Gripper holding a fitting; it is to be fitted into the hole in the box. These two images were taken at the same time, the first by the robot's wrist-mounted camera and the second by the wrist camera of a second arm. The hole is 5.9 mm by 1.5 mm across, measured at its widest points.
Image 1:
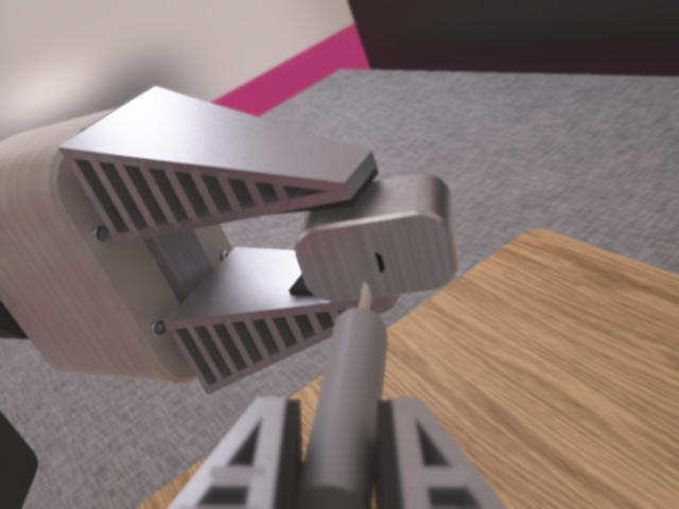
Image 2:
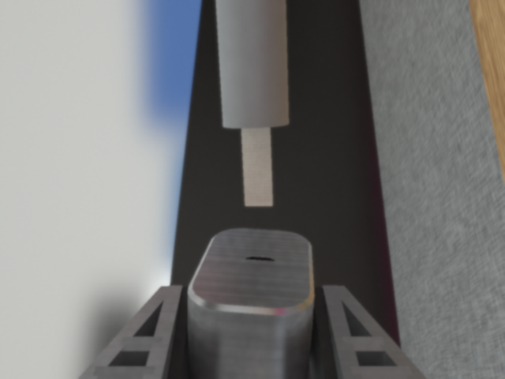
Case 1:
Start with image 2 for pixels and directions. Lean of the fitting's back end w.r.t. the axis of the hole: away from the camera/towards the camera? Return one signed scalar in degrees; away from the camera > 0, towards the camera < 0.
2
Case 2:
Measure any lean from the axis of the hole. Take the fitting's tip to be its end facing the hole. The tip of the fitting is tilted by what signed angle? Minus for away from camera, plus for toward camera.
+2°
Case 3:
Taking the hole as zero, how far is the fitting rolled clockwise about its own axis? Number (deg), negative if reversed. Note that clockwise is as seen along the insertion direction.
0
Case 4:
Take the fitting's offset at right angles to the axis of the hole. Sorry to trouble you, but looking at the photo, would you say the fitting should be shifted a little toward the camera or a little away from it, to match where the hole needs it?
away
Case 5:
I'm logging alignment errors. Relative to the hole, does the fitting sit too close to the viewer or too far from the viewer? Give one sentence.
It sits too close to the viewer.
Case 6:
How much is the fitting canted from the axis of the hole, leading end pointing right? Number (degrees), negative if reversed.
4
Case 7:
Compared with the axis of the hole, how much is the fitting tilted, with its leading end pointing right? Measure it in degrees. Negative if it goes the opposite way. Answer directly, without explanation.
4
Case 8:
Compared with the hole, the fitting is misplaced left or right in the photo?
Left
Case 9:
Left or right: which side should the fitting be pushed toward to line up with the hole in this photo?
right
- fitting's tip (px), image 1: (367, 291)
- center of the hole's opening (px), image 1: (380, 262)
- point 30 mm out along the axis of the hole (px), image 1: (368, 349)
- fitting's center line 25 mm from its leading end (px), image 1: (356, 364)
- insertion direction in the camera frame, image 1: [0.13, -0.55, 0.82]
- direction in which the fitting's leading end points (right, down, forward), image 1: [0.12, -0.48, 0.87]
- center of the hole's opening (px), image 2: (260, 258)
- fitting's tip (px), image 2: (259, 205)
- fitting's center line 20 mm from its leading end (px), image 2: (254, 98)
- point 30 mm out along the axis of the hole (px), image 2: (266, 108)
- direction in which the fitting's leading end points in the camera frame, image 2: [0.04, 0.97, 0.24]
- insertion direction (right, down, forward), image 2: [-0.03, 0.96, 0.27]
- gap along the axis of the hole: 11.7 mm
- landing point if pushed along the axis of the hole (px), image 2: (256, 262)
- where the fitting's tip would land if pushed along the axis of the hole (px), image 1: (372, 261)
